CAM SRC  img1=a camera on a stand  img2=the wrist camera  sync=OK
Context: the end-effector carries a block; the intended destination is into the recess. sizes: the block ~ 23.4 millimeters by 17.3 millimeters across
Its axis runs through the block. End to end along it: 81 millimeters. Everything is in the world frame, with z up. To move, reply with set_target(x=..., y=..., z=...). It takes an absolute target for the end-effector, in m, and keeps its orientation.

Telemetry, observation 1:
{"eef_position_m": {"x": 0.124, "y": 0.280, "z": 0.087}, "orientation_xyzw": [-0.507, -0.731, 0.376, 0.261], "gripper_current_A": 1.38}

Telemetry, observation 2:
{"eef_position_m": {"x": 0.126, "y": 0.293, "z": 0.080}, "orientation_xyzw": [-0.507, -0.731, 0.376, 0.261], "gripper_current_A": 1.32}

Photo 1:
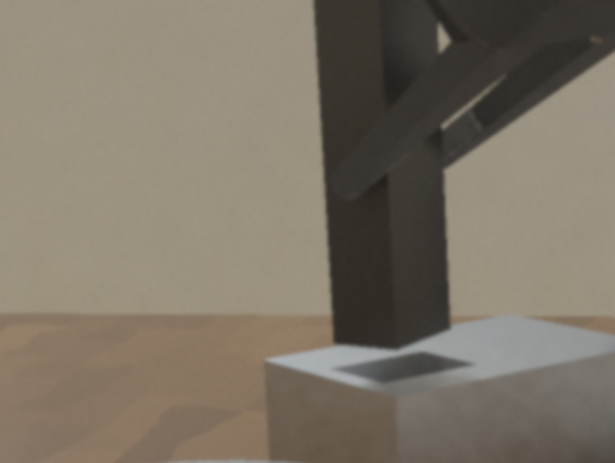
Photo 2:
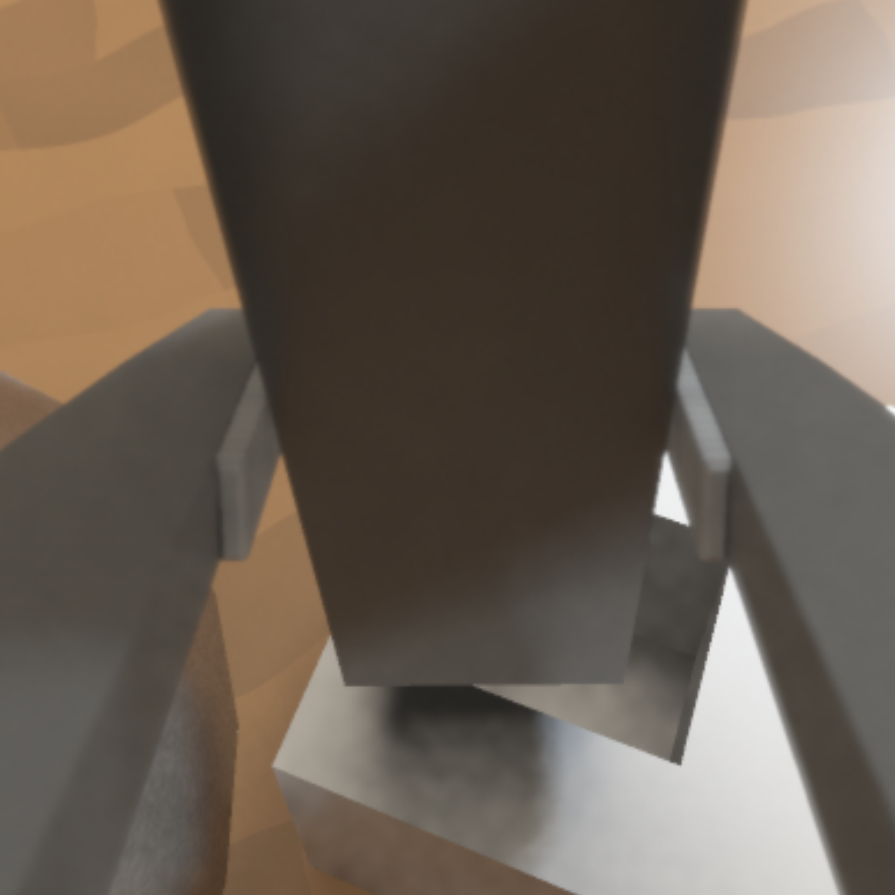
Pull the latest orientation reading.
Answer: [-0.507, -0.731, 0.376, 0.261]
